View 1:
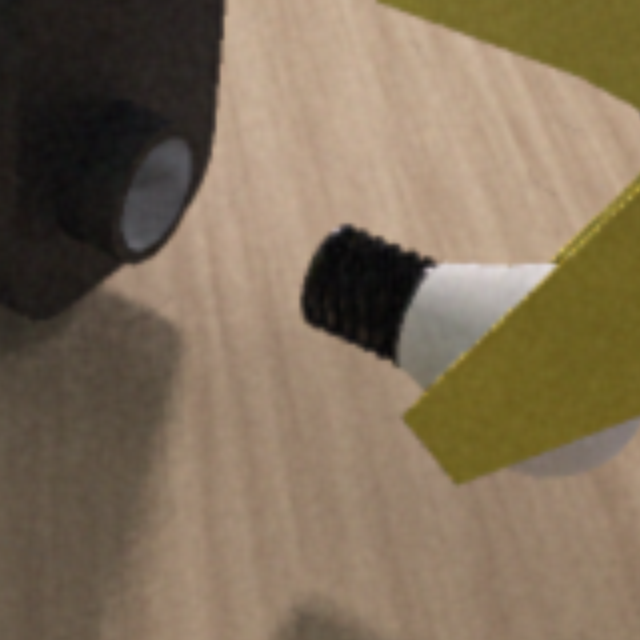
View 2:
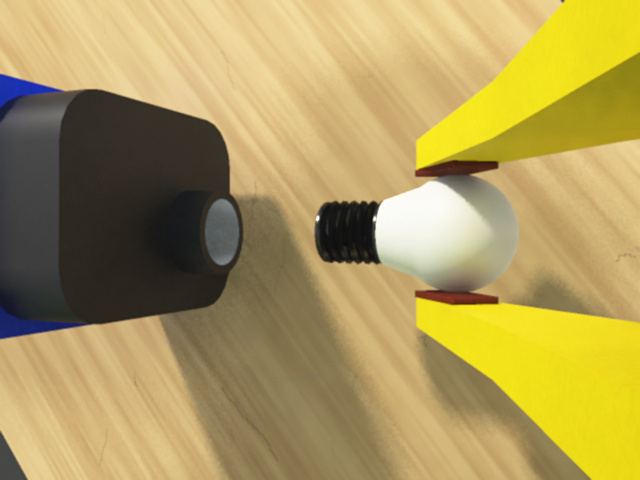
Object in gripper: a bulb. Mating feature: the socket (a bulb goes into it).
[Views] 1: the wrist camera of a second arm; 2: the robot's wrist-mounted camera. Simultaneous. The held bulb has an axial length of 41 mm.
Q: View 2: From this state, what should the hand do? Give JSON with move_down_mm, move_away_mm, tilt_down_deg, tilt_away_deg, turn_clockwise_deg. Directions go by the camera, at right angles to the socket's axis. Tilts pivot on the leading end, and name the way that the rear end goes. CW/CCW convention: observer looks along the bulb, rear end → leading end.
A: {"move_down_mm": 0.0, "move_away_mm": -0.5, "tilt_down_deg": -1, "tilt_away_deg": 1, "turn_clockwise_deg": 0}
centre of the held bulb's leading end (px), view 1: [327, 273]
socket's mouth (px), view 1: [157, 194]
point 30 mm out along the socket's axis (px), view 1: [355, 282]
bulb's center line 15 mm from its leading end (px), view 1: [434, 320]
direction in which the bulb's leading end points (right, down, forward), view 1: [-0.80, -0.28, 0.53]
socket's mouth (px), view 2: [222, 232]
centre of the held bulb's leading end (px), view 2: [326, 232]
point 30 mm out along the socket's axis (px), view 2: [341, 231]
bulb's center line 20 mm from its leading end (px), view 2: [413, 232]
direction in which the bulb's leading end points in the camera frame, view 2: [-0.92, -0.01, 0.40]
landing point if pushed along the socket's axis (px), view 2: [223, 232]
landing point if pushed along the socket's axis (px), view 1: [157, 197]
